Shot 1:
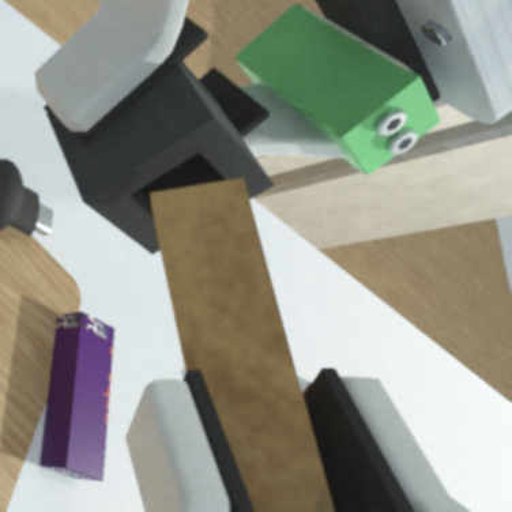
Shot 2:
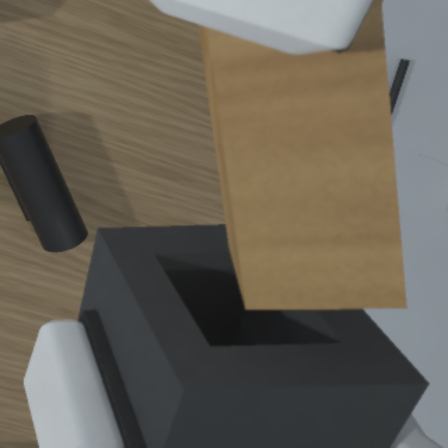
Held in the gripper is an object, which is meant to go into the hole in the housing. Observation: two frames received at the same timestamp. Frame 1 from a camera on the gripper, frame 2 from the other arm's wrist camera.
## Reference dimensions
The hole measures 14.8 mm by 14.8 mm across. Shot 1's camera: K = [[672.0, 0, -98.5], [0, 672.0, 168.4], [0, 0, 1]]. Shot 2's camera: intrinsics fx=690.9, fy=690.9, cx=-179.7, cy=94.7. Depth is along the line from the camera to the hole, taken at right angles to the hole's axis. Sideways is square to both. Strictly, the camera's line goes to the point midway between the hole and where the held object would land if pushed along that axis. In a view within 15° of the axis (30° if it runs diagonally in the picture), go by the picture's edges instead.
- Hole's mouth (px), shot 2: (241, 295)

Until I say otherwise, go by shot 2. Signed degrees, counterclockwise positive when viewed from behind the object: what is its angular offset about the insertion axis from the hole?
-21

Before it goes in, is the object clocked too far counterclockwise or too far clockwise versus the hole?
clockwise

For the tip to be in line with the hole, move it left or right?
Left

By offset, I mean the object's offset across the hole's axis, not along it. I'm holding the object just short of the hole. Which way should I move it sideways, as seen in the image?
Left.
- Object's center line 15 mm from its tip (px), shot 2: (293, 152)
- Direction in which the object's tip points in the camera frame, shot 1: [-0.05, -0.92, 0.39]
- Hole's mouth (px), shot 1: (180, 193)
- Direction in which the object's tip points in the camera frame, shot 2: [0.25, 0.95, 0.20]
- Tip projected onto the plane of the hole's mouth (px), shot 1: (181, 174)
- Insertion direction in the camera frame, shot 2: [0.03, 0.87, 0.50]
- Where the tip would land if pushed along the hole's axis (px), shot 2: (292, 310)
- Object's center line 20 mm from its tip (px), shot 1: (223, 318)
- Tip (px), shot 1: (195, 199)
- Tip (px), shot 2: (307, 274)
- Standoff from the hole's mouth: 6 mm
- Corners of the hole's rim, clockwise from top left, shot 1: (124, 198), (199, 151), (235, 188), (163, 230)

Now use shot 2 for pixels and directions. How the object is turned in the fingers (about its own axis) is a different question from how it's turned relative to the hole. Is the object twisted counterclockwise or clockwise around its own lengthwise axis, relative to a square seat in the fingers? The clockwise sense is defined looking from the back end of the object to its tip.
Counterclockwise
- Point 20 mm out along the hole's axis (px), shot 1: (231, 285)
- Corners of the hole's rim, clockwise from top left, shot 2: (154, 254), (268, 251), (343, 343), (210, 346)

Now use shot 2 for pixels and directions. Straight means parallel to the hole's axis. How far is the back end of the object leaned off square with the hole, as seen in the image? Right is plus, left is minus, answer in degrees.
-21°

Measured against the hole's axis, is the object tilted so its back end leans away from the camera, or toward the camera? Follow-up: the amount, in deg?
Away, 5 degrees

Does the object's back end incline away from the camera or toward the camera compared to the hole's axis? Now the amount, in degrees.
Away, 5 degrees
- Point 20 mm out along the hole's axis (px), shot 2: (292, 160)
